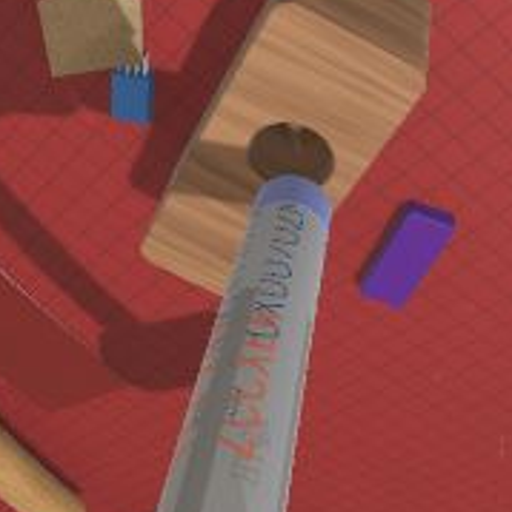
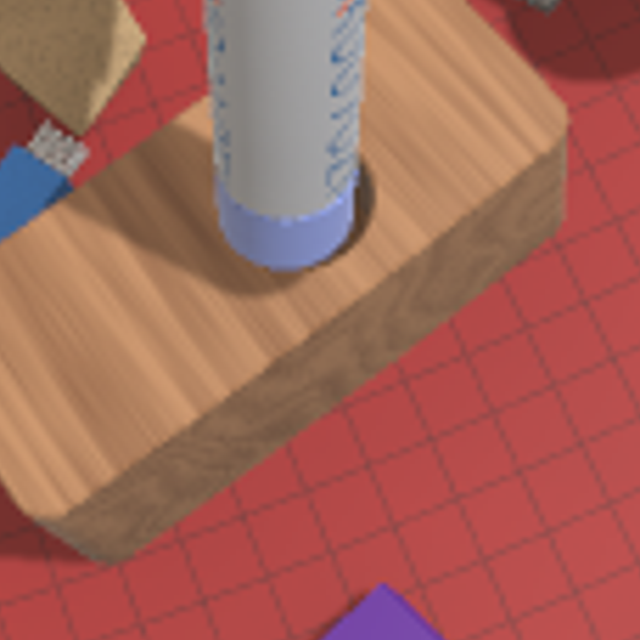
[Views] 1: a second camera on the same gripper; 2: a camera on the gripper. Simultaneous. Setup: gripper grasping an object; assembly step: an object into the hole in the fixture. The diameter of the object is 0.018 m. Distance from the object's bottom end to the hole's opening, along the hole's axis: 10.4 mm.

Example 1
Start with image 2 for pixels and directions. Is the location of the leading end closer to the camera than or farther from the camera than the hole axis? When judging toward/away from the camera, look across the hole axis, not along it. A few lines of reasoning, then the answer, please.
Image 2: leading end at (285, 213), hole at (297, 198)
Image 1: leading end at (293, 207), hole at (289, 159)
Let g be the gap along the axis, d the offset away from image 2's camera, and s the offset to the right in image 2
s ≈ -2.3 mm
In image 2 it looks -1.4 mm out along the axis: 0.39 g + 0.92 d + 0.01 s = -1.4
In image 1 it looks 10.5 mm out along the axis: 0.63 g - 0.42 d - 0.65 s = 10.5
Solving: g = 10.4 mm, d = -5.9 mm
So: Closer
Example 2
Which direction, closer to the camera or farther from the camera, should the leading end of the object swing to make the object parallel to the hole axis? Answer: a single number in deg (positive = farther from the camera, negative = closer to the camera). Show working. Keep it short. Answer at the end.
Leading end at (285, 213)
30 mm back along its center line: (285, 84)
If it were straight, that would be at (251, 119)
The difference has a component of 25.0 px farther from the camera
At about 7.63 px/mm, that's 25.0 / 7.63 = 3.3 mm
Its rear end leans asin(3.3 / 30) = 6° that way, so its leading end points closer to the camera
So: 6
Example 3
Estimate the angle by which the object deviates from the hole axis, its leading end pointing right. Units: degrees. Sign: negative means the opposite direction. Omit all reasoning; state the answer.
-10
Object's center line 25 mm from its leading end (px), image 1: (279, 265)
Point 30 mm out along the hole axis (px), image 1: (265, 244)
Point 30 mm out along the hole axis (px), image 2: (267, 107)
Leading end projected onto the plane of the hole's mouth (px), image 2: (295, 240)
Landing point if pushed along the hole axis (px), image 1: (300, 179)
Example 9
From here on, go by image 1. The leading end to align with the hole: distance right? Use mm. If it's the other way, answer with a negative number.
-3.7
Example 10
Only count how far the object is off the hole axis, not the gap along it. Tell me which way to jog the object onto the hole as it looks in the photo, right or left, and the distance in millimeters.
Left, 3.7 millimeters
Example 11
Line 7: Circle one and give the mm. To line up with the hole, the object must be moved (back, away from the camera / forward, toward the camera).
Forward, toward the camera, 5.2 mm
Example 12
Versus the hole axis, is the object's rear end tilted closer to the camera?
Yes
